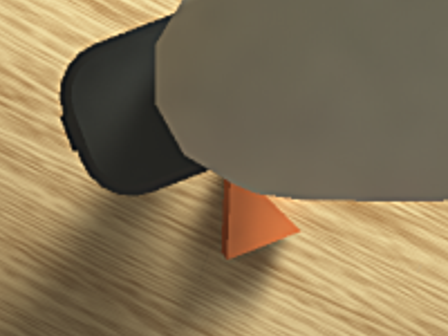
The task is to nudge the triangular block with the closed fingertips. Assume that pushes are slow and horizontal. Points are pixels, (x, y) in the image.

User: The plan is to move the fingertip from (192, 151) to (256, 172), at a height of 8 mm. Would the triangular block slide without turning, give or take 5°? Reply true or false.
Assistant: false
